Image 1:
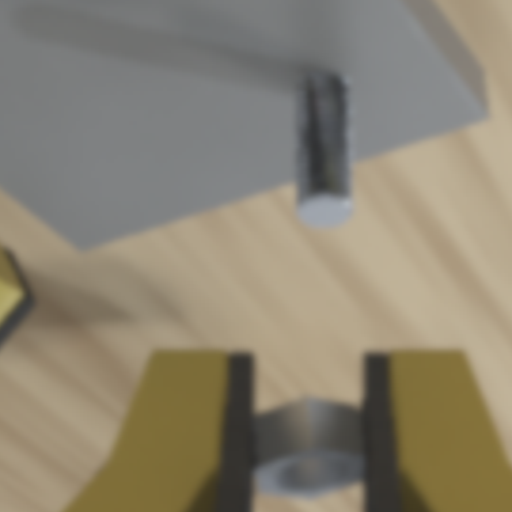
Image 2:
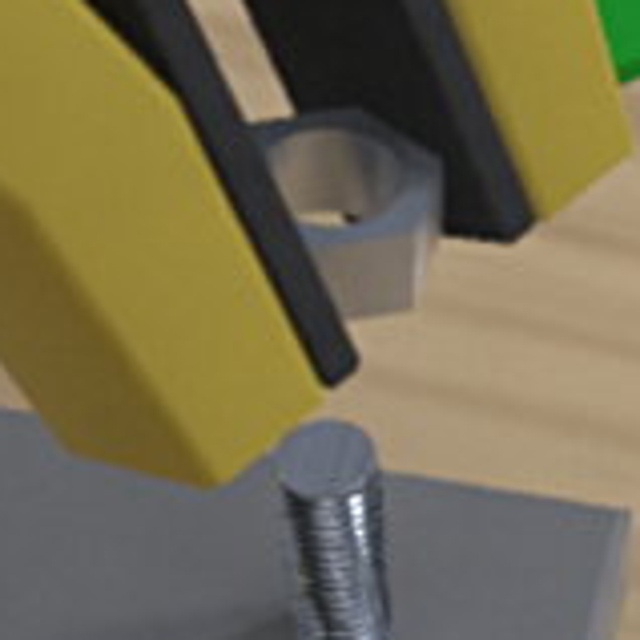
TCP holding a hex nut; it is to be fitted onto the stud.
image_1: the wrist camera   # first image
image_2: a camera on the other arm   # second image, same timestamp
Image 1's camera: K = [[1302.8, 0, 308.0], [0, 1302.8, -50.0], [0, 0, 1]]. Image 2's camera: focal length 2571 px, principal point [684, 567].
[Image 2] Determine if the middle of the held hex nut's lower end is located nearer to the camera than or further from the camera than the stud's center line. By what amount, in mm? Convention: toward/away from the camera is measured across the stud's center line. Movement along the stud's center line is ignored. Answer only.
nearer, 4.4 mm
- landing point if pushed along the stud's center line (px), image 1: [305, 235]
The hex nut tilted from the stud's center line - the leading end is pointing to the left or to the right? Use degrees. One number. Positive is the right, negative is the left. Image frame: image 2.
-5
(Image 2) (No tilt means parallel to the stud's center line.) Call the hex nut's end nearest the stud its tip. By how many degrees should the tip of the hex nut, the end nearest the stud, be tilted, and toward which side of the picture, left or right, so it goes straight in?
5° to the right
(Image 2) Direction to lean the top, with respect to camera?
Toward the camera.
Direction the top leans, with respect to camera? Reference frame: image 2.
Away from the camera.
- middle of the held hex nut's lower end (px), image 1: [305, 420]
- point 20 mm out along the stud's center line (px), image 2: [296, 195]
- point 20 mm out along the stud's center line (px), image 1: [326, 402]
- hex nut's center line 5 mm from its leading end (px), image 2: [331, 178]
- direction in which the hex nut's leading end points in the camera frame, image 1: [-0.11, -0.71, 0.70]
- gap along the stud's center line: 19.8 mm
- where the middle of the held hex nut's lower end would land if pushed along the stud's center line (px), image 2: [356, 515]
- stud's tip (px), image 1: [324, 213]
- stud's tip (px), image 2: [325, 456]
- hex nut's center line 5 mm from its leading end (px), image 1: [311, 474]
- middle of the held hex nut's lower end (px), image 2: [330, 259]
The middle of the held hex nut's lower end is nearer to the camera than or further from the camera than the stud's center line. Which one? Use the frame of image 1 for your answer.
further
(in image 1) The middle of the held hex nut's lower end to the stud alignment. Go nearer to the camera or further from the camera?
nearer
